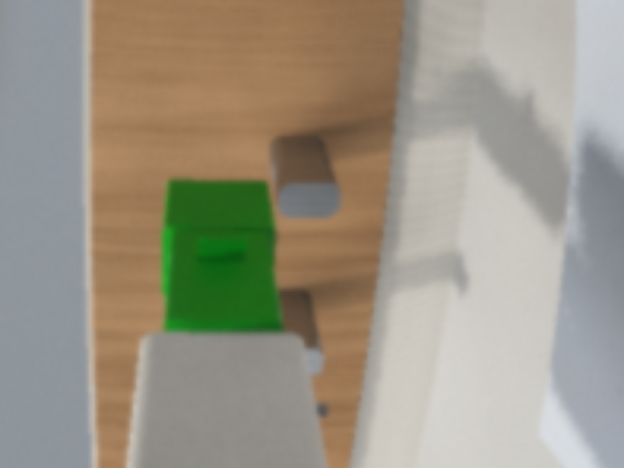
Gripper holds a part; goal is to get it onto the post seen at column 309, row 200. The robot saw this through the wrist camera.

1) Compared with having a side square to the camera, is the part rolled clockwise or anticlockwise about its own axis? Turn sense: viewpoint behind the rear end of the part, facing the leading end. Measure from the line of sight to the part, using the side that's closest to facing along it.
clockwise

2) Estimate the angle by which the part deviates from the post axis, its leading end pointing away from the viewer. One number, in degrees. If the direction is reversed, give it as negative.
0
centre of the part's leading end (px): (216, 213)
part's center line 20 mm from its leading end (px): (218, 265)
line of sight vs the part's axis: 28 deg
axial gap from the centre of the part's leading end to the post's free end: 1.5 mm
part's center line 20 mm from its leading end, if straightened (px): (218, 265)
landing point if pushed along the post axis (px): (216, 209)
